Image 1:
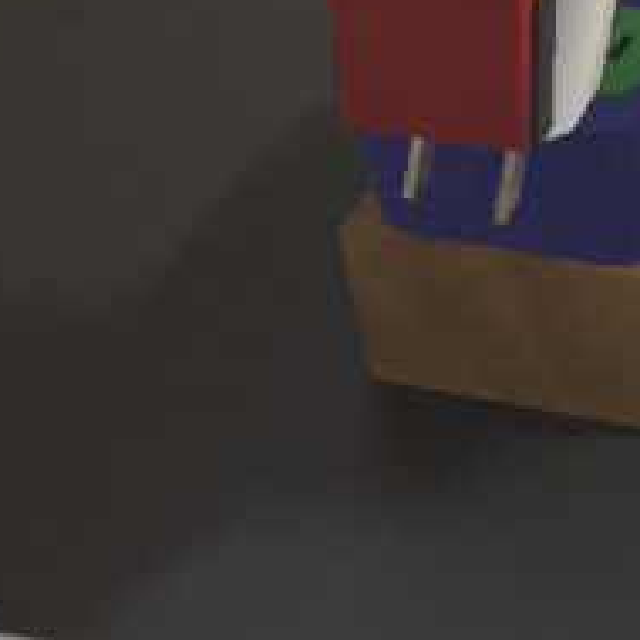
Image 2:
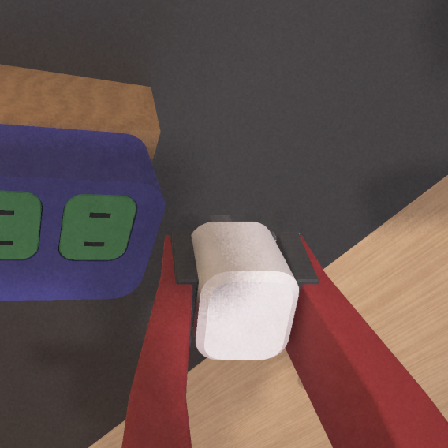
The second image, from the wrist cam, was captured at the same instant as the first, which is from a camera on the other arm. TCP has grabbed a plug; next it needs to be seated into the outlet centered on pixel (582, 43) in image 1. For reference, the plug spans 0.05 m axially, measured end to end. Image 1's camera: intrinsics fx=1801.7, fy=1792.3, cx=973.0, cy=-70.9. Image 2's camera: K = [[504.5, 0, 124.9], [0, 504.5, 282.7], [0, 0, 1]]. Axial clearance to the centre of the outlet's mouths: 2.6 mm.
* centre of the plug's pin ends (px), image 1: (461,200)
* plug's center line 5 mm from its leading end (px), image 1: (466,170)
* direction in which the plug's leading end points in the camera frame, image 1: [-0.26, 0.88, 0.39]
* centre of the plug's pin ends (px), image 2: (217,233)
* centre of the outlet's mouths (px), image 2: (97,230)
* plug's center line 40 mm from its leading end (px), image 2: (240,301)
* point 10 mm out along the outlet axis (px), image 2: (101,252)
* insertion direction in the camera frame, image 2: [-0.17, -0.75, 0.63]
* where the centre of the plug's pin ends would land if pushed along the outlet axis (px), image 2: (215,228)
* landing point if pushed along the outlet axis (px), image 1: (464,215)

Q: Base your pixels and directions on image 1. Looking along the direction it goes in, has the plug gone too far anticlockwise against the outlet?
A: Yes

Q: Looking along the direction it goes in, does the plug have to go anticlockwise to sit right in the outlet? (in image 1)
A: No

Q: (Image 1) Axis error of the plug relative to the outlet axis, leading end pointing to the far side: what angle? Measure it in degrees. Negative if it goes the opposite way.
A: -2

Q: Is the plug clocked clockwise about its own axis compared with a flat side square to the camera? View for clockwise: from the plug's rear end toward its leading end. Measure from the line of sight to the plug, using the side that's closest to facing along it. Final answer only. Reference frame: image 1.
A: yes

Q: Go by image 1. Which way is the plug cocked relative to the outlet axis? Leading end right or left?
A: left

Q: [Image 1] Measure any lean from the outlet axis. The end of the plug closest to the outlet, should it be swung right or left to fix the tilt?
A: It should be swung right.

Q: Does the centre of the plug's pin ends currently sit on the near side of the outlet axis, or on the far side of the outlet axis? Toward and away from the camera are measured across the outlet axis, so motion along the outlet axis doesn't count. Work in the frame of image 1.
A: near side

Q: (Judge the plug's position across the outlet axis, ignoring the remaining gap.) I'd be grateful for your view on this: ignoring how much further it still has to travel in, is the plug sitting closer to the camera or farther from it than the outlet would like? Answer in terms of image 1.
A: closer

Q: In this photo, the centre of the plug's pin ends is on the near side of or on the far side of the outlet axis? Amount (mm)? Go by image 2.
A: far side, 16.3 mm
